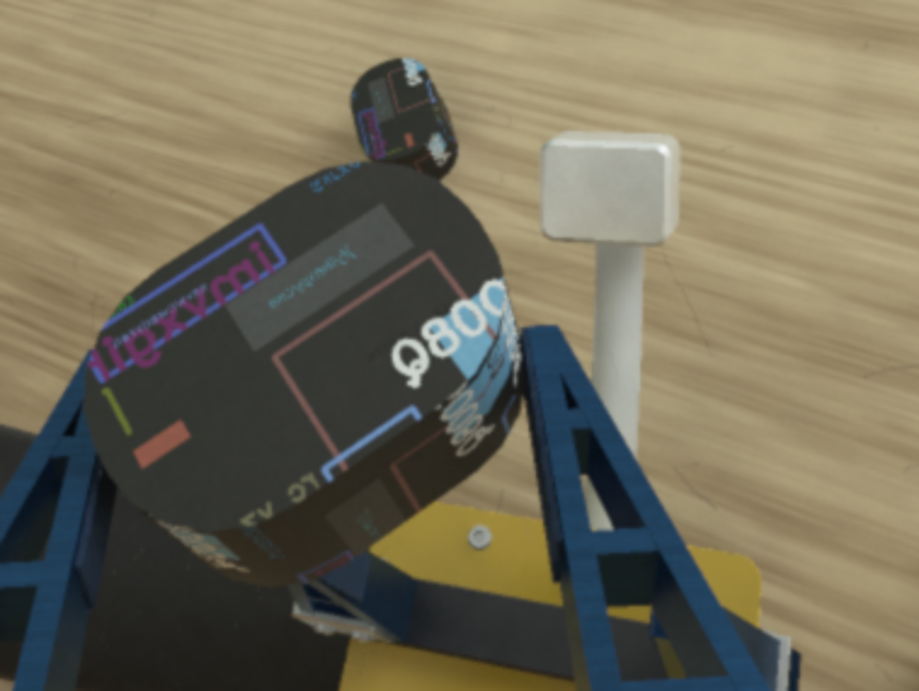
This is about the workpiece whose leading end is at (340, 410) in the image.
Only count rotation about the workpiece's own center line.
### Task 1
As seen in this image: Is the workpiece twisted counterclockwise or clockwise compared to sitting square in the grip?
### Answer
counterclockwise

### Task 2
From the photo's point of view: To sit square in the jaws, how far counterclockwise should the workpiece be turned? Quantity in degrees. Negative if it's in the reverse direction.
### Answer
-30

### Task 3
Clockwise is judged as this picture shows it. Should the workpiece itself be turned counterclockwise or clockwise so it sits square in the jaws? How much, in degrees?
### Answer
30° clockwise

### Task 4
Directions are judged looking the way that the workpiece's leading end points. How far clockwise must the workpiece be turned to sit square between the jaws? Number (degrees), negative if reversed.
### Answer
30
